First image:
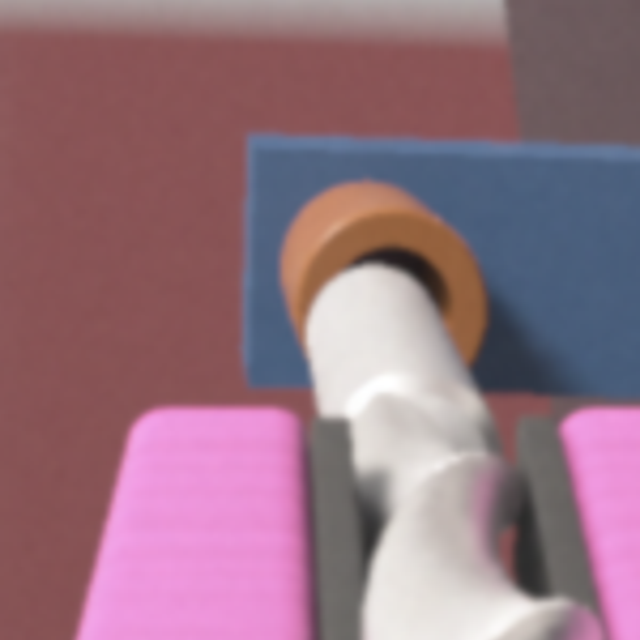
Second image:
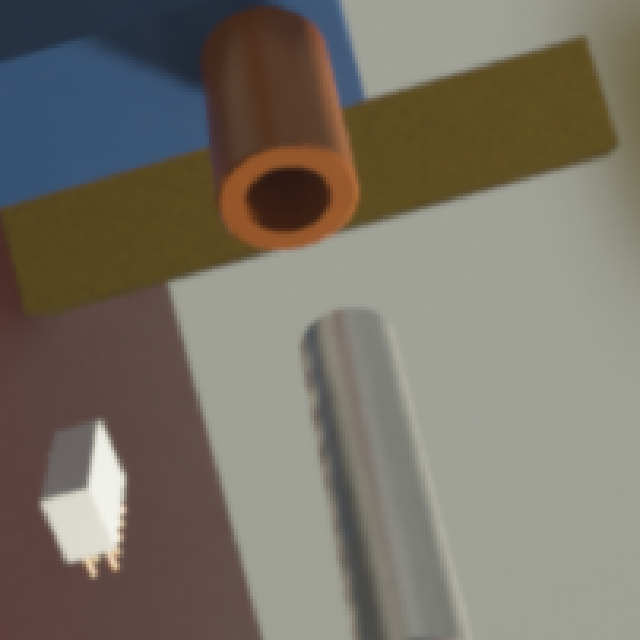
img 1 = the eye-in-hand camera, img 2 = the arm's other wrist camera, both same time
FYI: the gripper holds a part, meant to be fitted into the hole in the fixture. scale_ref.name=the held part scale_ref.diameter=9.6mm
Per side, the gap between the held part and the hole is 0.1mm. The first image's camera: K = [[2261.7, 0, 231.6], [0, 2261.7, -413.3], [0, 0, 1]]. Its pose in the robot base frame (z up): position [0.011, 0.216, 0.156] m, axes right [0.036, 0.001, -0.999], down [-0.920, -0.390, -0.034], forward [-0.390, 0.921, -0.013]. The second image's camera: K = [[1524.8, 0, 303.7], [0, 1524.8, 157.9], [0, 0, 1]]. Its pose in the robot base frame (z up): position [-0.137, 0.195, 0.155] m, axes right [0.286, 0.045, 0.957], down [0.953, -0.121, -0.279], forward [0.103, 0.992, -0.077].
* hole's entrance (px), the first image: (392, 308)
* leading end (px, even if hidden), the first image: (373, 333)
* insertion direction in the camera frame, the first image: [-0.02, 0.18, 0.98]
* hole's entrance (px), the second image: (287, 199)
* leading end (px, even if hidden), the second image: (345, 337)
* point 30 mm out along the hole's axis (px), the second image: (322, 400)
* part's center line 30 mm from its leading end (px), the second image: (398, 577)
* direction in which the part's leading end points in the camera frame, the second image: [-0.13, -0.59, 0.79]
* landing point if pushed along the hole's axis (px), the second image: (318, 197)
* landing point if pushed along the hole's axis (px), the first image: (351, 295)
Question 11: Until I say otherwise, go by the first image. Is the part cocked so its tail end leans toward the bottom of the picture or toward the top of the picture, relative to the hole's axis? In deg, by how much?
down, 2 degrees
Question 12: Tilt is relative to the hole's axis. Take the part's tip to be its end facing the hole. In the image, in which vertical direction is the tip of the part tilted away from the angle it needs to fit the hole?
Up
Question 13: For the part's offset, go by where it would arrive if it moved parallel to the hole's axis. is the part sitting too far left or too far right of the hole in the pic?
too far left
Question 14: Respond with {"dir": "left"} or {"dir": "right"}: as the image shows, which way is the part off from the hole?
{"dir": "left"}
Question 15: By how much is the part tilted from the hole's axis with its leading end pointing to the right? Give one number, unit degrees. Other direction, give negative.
1
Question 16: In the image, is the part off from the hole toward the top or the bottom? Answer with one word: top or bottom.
top
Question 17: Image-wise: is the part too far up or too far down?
Too far up
